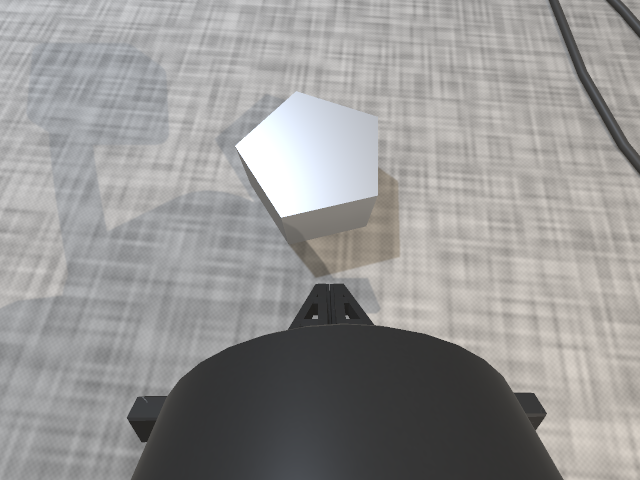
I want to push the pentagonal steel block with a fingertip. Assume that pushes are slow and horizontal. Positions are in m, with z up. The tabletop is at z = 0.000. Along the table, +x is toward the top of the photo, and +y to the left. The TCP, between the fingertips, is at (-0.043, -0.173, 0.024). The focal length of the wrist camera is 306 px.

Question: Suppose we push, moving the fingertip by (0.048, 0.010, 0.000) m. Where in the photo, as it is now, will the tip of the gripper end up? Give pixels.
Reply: (305, 181)

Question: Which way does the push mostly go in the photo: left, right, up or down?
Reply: up

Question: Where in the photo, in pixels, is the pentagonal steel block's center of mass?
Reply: (314, 171)

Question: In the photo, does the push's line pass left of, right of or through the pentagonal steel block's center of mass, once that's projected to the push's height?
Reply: Left of it

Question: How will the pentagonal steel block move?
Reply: It slides, and turns clockwise by about 15° (seen from above).
